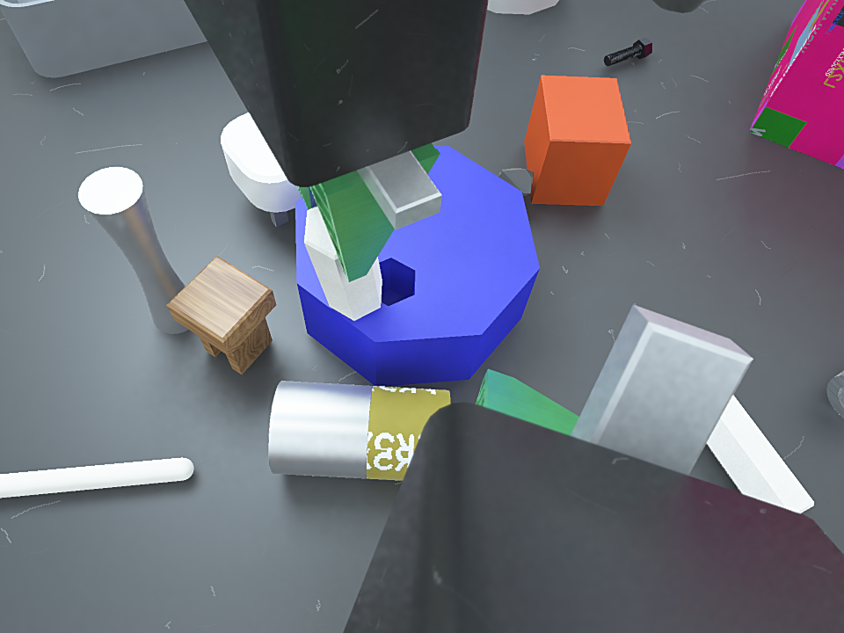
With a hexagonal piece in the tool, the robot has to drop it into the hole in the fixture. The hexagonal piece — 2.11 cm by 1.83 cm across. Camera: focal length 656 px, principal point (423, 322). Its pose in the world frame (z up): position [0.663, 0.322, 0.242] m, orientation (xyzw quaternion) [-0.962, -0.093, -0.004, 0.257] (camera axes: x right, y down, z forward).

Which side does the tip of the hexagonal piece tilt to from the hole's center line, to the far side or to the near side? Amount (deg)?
far side, 9 degrees

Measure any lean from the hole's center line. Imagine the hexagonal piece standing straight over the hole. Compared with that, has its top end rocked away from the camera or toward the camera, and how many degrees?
Toward the camera, 9 degrees.

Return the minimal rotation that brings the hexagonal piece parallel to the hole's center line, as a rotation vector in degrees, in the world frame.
[-10, 2, 0]

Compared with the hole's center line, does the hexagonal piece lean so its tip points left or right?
right

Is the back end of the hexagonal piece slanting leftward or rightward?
It slants leftward.

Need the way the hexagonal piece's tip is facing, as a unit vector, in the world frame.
[0.04, 0.17, -0.98]

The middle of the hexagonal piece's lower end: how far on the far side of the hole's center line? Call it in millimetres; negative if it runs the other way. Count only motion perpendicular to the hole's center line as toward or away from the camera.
-6

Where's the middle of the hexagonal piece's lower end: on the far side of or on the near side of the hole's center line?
near side

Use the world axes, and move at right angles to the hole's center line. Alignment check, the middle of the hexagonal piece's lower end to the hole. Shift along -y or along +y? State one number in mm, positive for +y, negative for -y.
9

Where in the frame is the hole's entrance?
(389, 281)

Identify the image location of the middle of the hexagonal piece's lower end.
(356, 294)

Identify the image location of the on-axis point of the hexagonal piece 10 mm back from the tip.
(353, 283)

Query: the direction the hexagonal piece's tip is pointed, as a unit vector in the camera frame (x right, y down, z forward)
[0.01, 0.34, 0.94]

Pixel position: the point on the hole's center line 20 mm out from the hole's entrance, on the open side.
(390, 249)

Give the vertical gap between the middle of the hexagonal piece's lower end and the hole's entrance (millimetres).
2 mm

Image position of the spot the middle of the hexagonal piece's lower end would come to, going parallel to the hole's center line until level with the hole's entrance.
(356, 296)

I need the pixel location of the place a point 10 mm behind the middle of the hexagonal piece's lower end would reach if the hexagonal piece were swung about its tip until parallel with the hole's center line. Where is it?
(355, 279)

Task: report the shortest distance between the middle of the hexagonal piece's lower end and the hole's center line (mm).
14 mm
